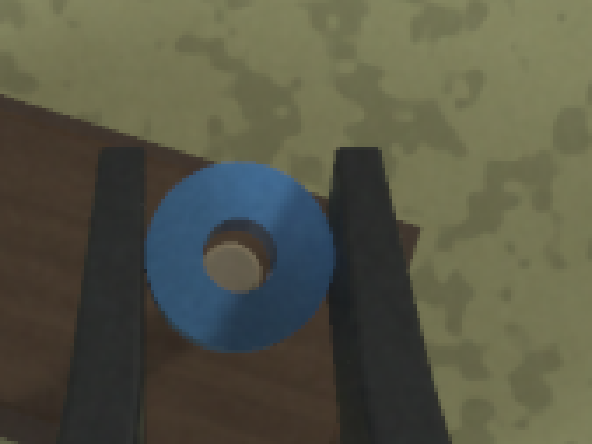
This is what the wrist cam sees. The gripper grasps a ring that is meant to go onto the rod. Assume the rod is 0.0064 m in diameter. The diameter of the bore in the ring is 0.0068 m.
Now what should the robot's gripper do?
It's lined up and straight, so push it straight on.
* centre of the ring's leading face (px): (234, 264)
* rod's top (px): (230, 273)
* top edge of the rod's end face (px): (230, 248)
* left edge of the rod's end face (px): (205, 273)
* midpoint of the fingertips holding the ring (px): (237, 201)

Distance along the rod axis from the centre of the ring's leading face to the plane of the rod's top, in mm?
Can't tell exactly from nearly end-on: about 0 to 13 mm. A look from the side would help.
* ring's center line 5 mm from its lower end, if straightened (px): (237, 259)
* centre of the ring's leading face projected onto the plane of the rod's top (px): (230, 273)
